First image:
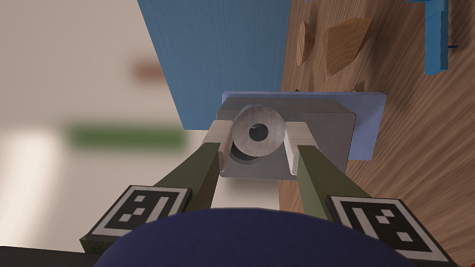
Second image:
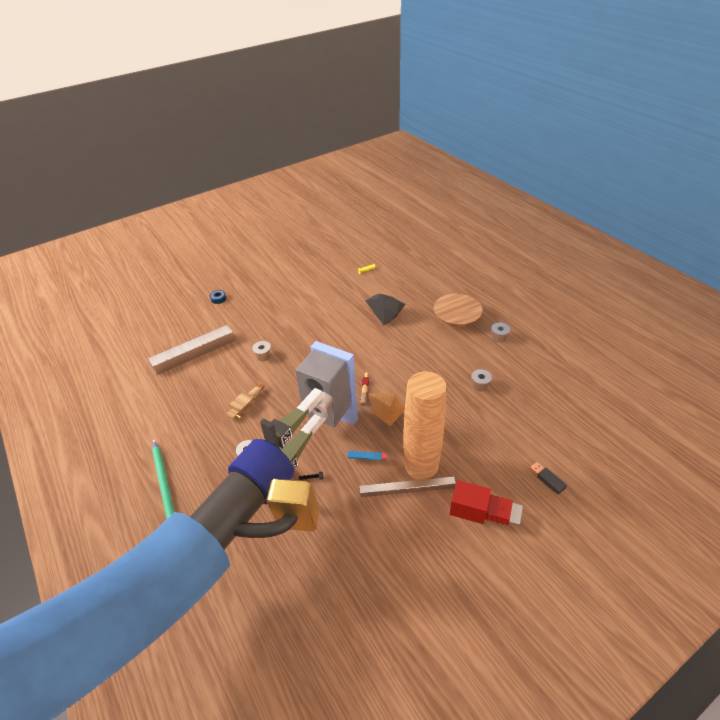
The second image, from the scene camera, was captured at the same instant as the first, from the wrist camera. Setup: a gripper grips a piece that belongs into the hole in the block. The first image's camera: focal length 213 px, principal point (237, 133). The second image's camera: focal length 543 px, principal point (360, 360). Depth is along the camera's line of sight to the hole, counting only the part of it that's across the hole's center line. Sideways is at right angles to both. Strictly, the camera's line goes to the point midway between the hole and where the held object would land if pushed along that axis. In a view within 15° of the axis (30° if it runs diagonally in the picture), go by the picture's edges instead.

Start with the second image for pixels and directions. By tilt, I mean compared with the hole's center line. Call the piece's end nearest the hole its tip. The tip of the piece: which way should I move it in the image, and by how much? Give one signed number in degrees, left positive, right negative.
-4°

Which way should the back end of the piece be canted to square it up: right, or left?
It should be canted left.

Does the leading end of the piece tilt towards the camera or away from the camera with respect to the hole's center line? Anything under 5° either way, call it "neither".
Towards

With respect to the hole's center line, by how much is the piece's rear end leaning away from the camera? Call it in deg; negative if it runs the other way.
7

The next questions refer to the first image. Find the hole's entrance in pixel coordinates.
(246, 146)

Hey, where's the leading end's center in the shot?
(254, 120)

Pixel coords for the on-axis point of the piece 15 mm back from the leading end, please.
(257, 129)

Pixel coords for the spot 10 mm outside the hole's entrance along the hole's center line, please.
(245, 153)

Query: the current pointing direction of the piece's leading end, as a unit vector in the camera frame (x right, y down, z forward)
[-0.04, -0.37, 0.93]

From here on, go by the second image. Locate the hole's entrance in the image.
(314, 387)

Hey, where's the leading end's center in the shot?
(326, 397)

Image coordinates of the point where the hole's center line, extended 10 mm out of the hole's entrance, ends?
(309, 393)

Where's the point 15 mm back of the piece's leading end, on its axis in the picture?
(319, 407)

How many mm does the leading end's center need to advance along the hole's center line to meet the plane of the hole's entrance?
3.5 mm

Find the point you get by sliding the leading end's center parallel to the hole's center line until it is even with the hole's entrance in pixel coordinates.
(328, 395)

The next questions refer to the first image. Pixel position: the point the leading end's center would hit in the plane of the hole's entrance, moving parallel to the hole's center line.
(254, 118)
